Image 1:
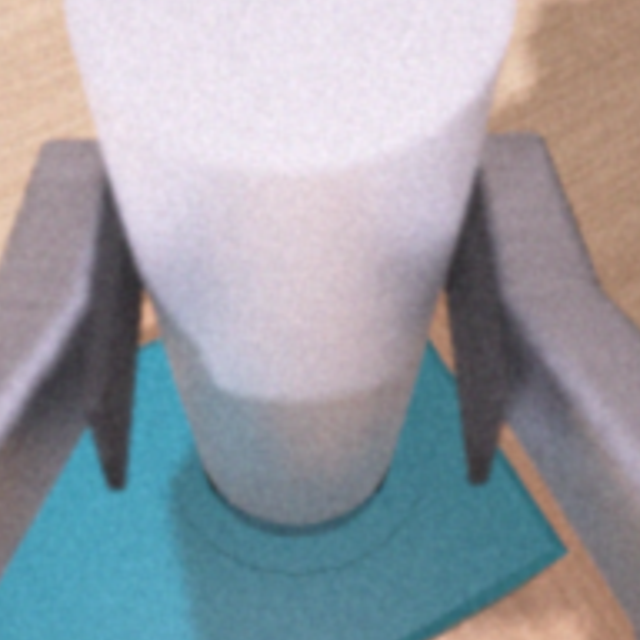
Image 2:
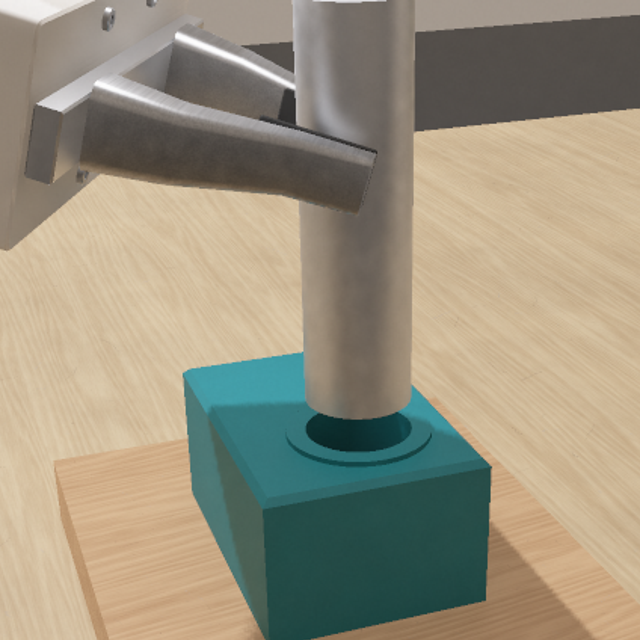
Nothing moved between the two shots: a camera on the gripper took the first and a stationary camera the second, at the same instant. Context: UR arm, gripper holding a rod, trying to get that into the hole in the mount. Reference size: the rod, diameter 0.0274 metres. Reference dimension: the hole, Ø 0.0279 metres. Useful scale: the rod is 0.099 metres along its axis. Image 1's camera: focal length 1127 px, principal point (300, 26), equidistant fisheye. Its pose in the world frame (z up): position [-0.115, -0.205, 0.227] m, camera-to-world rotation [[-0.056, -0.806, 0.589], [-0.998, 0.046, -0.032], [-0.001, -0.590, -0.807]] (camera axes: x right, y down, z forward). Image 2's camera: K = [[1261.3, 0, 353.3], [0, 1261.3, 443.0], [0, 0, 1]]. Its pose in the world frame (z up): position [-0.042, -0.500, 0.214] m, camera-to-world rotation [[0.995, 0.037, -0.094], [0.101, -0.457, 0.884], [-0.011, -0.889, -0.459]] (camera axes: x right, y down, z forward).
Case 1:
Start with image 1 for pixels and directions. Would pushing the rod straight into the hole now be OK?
Yes. It's lined up and straight, so push it straight in.
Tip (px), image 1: (296, 428)
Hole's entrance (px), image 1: (296, 445)
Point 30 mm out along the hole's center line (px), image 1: (295, 381)
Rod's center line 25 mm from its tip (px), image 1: (295, 371)
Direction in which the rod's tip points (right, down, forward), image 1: [0.00, 0.59, 0.81]
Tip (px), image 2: (358, 396)
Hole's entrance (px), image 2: (358, 427)
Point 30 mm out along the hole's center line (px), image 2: (357, 320)
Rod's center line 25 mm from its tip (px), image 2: (357, 305)
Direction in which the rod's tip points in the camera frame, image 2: [0.01, 0.89, 0.46]
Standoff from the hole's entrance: 9 mm
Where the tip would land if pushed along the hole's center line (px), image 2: (358, 427)
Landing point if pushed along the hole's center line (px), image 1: (296, 445)
